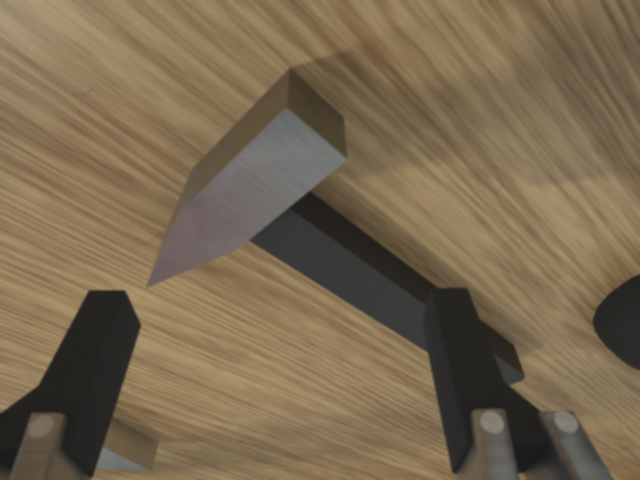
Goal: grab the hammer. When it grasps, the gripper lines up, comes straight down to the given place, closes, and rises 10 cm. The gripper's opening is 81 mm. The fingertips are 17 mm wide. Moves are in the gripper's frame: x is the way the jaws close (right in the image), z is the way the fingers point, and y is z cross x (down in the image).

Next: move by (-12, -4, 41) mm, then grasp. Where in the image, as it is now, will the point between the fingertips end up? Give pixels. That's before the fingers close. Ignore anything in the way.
(248, 201)

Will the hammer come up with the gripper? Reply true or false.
true
